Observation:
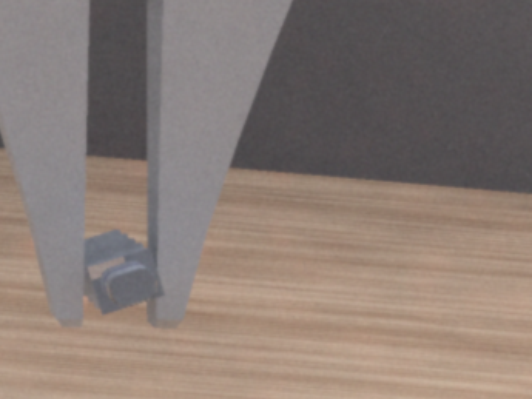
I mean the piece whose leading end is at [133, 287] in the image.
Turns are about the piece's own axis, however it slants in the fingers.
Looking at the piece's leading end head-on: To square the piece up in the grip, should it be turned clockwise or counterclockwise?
clockwise
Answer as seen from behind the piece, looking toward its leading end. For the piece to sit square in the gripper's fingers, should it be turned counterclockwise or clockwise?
counterclockwise
